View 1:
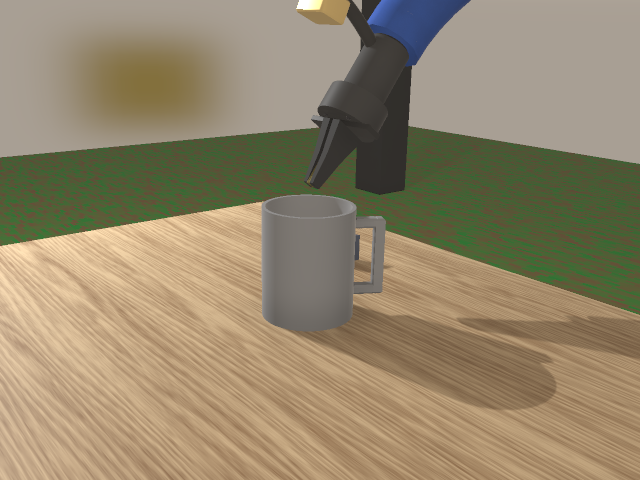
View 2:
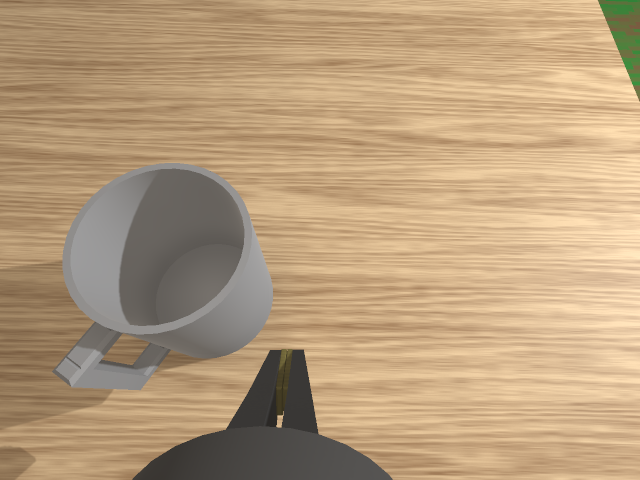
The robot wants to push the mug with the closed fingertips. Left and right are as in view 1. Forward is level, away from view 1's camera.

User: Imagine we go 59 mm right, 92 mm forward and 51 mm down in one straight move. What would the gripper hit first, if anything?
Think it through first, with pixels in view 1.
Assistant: Path of the gripper's tip: (311, 185) to (361, 212)
Height above the table: 104 mm to 52 mm
Nothing is in the way.
Answer: Nothing
